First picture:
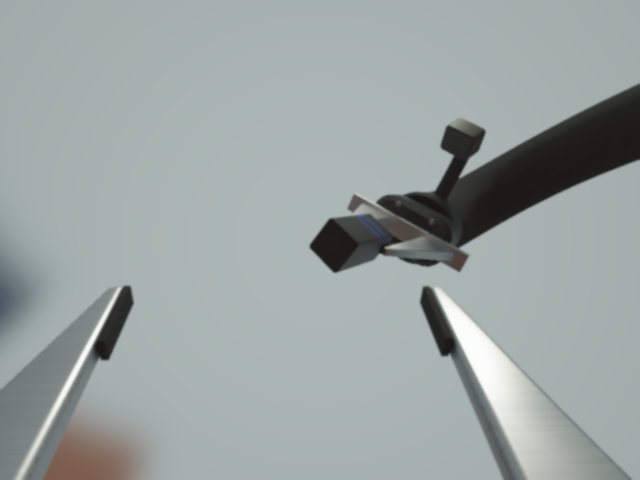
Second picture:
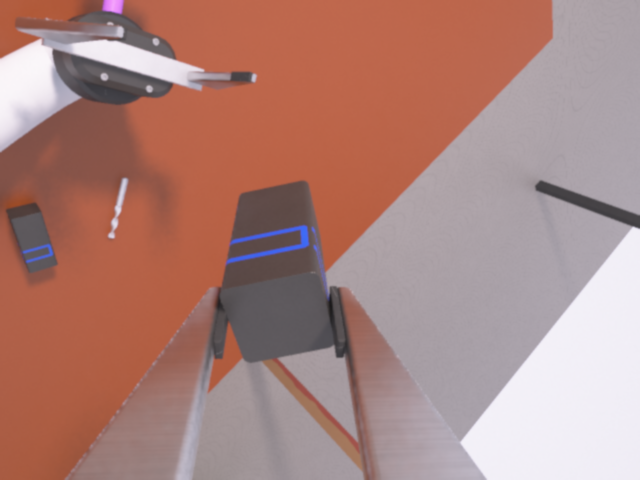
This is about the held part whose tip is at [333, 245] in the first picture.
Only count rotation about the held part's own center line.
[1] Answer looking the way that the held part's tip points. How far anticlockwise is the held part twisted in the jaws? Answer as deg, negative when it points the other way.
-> 13.8
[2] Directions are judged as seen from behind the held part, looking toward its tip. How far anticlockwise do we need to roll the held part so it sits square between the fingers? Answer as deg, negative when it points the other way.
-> -13.8
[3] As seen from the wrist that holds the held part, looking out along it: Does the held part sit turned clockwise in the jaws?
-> no
